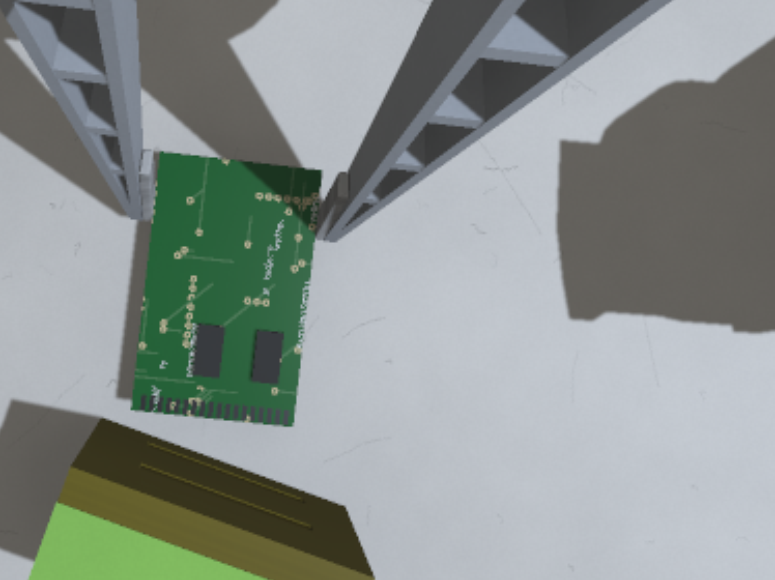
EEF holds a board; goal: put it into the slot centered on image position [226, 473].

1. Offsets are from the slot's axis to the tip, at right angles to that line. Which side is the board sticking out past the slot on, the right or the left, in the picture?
left
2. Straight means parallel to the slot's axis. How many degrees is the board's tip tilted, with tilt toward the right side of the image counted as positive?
13.6°
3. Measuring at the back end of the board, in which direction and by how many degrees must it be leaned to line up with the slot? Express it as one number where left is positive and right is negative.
-13.6°
